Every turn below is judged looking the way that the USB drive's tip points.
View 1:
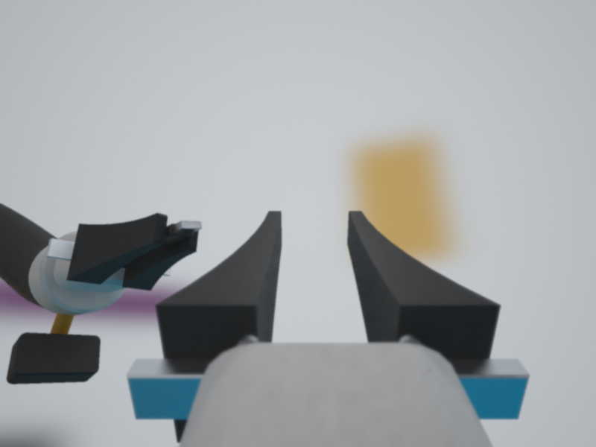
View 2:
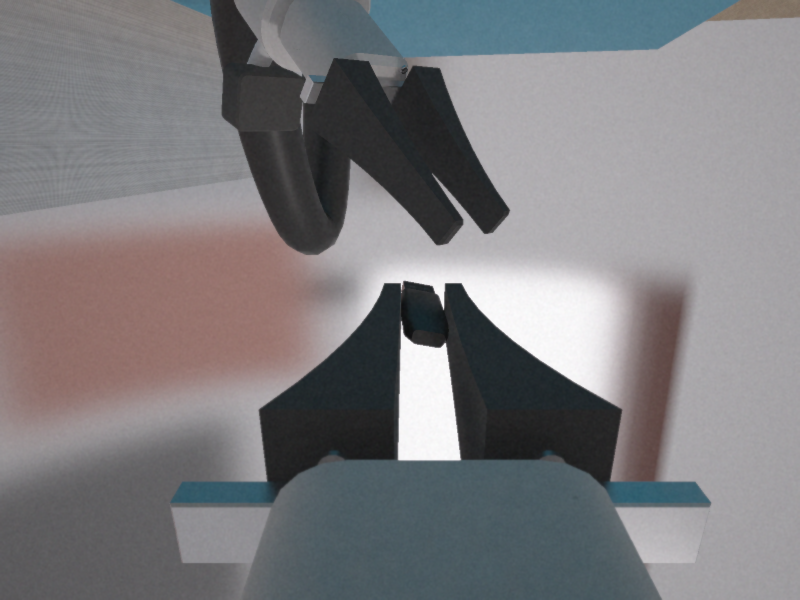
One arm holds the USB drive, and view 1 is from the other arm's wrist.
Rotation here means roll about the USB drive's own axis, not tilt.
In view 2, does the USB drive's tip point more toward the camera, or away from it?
Away
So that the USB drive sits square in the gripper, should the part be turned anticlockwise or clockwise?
Anticlockwise
